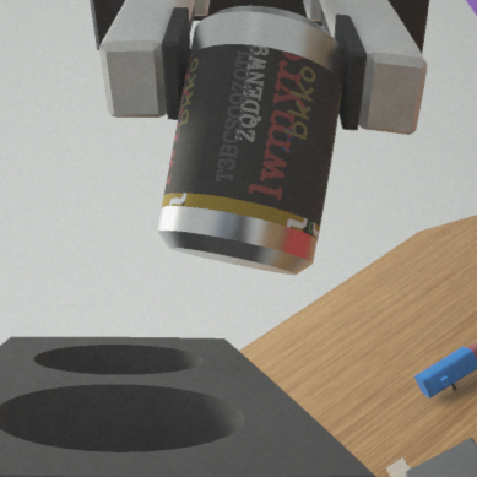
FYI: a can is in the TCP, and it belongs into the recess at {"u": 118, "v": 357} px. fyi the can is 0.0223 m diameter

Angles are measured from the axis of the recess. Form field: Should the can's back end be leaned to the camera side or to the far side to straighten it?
The back end should be leaned 3° to the camera side.
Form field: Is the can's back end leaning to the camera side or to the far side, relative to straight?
The back end leans 3° to the far side.
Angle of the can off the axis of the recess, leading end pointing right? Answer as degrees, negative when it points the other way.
-10
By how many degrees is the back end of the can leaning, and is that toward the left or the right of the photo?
10°, toward the right.
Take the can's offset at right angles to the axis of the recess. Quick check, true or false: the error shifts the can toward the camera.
True
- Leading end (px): x=232, y=261
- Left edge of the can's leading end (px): x=168, y=247
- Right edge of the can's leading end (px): x=294, y=275
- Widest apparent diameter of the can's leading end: 129 px
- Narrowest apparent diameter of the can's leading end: 7 px
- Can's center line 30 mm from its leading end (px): x=267, y=63
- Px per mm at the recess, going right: 6.4
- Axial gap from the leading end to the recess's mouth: 1.54 cm
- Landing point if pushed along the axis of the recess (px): x=228, y=368
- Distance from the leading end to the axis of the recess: 1.77 cm
